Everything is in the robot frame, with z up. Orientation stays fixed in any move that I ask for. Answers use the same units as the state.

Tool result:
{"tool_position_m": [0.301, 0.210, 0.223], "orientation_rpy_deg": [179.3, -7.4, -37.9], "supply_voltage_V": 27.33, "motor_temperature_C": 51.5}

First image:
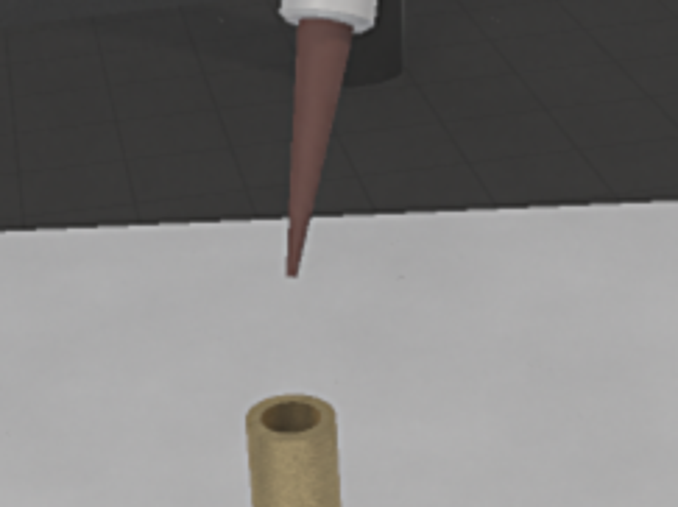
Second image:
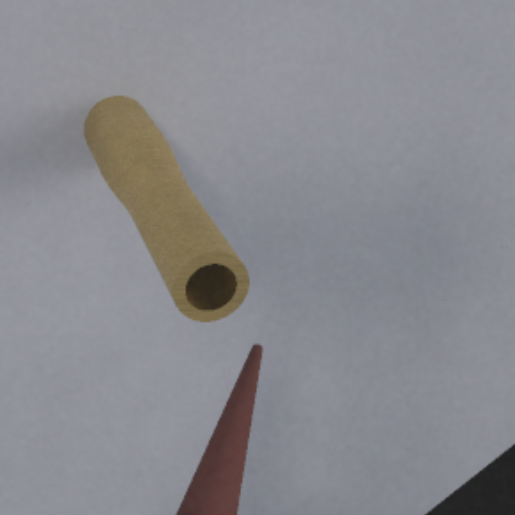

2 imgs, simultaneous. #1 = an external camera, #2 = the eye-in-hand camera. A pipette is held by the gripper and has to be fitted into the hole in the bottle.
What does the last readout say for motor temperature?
51.5 C
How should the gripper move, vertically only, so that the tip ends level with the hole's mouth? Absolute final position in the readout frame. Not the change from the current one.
[0.301, 0.210, 0.195]
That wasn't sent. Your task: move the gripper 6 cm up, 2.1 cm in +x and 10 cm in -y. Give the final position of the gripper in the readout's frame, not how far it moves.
[0.322, 0.110, 0.283]
